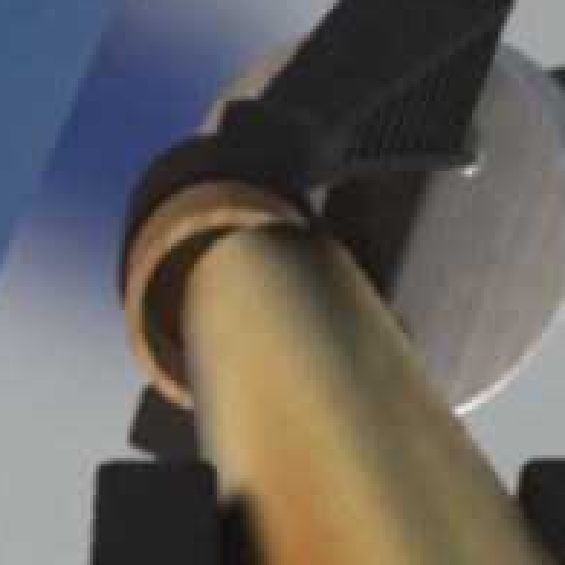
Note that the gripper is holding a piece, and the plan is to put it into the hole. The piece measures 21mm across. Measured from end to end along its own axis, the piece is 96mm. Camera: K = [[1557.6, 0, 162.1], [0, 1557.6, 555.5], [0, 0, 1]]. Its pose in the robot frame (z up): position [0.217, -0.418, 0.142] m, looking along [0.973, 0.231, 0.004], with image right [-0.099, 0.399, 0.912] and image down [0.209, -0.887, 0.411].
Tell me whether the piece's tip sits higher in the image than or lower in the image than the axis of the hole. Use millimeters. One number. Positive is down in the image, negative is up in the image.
-2.6
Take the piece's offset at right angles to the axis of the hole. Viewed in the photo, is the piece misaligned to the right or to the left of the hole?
Right
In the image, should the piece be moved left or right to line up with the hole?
Left
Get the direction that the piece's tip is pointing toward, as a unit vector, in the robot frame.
[0.82, 0.55, -0.18]
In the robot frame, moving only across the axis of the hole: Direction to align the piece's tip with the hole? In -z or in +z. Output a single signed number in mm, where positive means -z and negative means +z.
3.1
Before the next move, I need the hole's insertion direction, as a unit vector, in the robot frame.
[0.81, 0.56, -0.15]
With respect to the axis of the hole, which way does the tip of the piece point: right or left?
left
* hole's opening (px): x=230, y=315
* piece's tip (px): x=275, y=317
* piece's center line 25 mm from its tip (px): x=300, y=382
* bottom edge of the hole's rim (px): x=229, y=402
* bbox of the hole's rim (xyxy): [140, 225, 321, 401]
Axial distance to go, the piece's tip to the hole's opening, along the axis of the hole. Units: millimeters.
Hard to tell when looking along the axis: probably 7 to 27 mm. A look from the side would help.
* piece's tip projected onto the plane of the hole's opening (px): x=269, y=293
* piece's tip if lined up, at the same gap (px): x=234, y=340
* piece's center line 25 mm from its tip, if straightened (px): x=291, y=383
